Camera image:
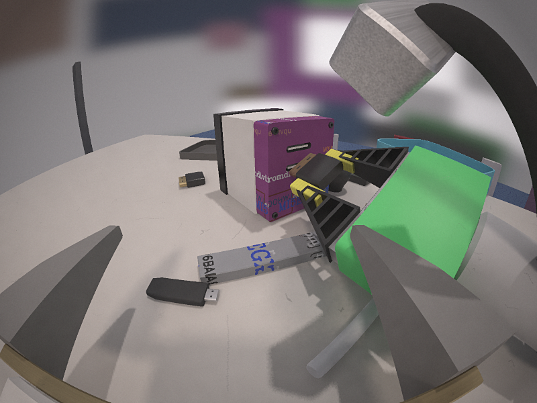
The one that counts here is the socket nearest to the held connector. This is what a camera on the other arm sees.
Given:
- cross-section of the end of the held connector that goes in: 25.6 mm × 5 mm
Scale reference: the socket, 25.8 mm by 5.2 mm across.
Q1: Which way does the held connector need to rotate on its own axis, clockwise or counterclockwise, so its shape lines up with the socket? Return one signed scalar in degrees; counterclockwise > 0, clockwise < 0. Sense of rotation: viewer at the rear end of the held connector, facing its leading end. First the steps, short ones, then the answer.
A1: Across its leading end, its midline runs from (289, 174) to (311, 154)
Matched to the socket, that would run from (288, 167) to (312, 161)
So it's rolled about 26° counterclockwise
Answer: -26
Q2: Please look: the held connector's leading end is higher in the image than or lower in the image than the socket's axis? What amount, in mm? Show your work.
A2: Leading end at (300, 163), socket at (298, 165)
Gap along the axis ≈ 4.7 mm
Pushed straight in, it lands at (296, 162)
Its miss has a component of 2.5 px up in the image
Scale that way ≈ 1.29 px/mm
Offset = 2.5 / 1.29 = 1.9 mm
Answer: Higher, 1.9 mm
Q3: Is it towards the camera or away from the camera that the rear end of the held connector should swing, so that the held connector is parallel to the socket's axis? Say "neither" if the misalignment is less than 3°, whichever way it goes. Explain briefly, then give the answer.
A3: Leading end at (300, 163)
30 mm back along its center line: (331, 175)
If it were straight, that would be at (331, 175)
The difference has a component of 0.1 px towards the camera
At about 0.84 px/mm, that's 0.1 / 0.84 = 0.1 mm
Its rear end leans asin(0.1 / 30) = 0° that way
Answer: neither
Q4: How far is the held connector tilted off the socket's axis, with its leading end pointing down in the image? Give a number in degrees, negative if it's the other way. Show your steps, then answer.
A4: Leading end at (300, 163)
30 mm back along its center line: (331, 175)
If it were straight, that would be at (331, 175)
The difference has a component of 0.2 px down in the image
At about 1.49 px/mm, that's 0.2 / 1.49 = 0.1 mm
Its rear end leans asin(0.1 / 30) = 0° that way
Answer: 0
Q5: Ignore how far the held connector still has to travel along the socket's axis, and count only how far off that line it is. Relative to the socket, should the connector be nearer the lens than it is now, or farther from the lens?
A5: Farther
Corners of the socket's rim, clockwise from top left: (286, 165), (310, 159), (309, 165), (286, 172)
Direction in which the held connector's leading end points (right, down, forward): [-0.58, -0.39, 0.72]
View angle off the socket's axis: 47°
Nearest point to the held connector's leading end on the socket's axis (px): (302, 167)
